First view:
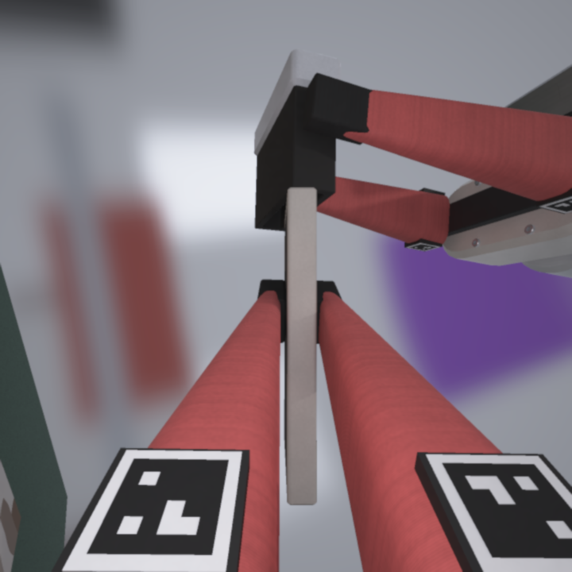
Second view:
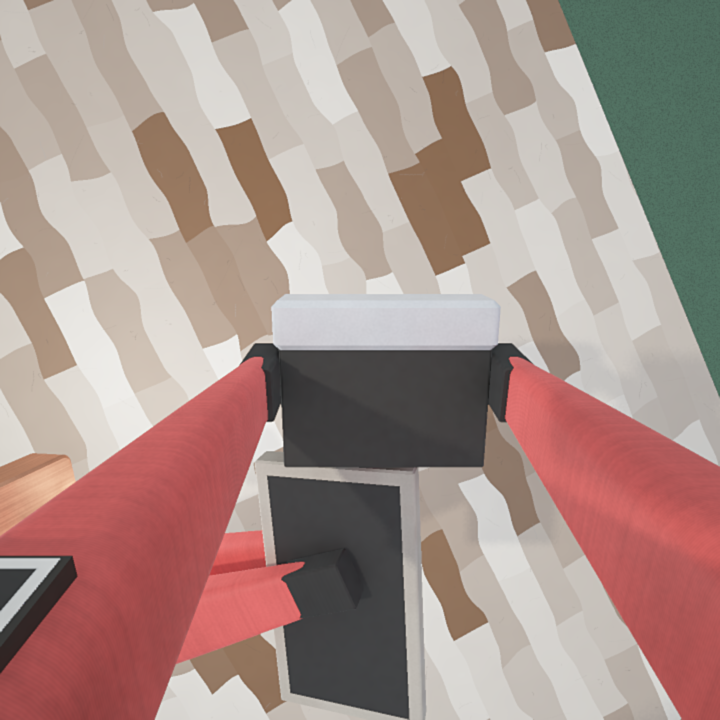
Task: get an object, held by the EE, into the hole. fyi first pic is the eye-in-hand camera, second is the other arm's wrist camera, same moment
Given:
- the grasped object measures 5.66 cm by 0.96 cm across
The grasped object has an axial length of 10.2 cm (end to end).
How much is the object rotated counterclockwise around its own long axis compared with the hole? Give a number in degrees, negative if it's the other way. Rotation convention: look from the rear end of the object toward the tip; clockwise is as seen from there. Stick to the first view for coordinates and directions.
16

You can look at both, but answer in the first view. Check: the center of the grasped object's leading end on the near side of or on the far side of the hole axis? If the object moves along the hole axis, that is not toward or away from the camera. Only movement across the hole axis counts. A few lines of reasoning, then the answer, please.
The first view: tip at (297, 207), hole at (288, 213)
The second view: tip at (334, 460), hole at (382, 456)
Let g be the gap along the axis, d the offset away from the first view's camera, and s the offset to the right in the first view
s ≈ 3.9 mm
In the first view it looks -2.5 mm out along the axis: 0.96 g + 0.29 d = -2.5
In the second view it looks -16.5 mm across the axis (right is positive): 0.97 d - 0.25 s = -16.5
Solving: g = 2.2 mm, d = -16.0 mm
Answer: Near side

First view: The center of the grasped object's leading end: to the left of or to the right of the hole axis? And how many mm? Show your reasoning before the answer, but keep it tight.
Tip at (297, 207), hole at (288, 213)
Gap along the axis ≈ 2.2 mm
Pushed straight in, it lands at (297, 202)
Its miss has a component of 9.3 px right
Scale that way ≈ 2.36 px/mm
Offset = 9.3 / 2.36 = 3.9 mm
Answer: 3.9 mm right

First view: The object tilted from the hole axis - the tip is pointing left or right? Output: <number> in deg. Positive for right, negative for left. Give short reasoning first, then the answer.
Tip at (297, 207)
50 mm back along its center line: (297, 332)
If it were straight, that would be at (295, 333)
The difference has a component of 2.4 px right
At about 2.55 px/mm, that's 2.4 / 2.55 = 0.9 mm
Its rear end leans asin(0.9 / 50) = 1° that way, so its tip points left
Answer: -1

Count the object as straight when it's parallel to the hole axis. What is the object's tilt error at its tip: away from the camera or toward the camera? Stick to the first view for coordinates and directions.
The tip is off by 4° toward the camera.

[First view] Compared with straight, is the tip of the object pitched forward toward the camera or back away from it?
The tip is pitched forward toward the camera.
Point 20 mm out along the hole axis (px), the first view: (287, 258)
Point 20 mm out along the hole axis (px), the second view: (381, 508)
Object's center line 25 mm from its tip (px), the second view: (339, 526)
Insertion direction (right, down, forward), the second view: [0.00, -0.97, -0.25]
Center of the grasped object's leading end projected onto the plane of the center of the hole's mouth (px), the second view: (334, 454)

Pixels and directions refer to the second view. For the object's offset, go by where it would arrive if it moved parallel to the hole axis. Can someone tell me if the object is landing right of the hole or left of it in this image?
It's landing left of it.

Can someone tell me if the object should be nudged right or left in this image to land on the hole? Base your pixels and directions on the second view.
It should be nudged right.
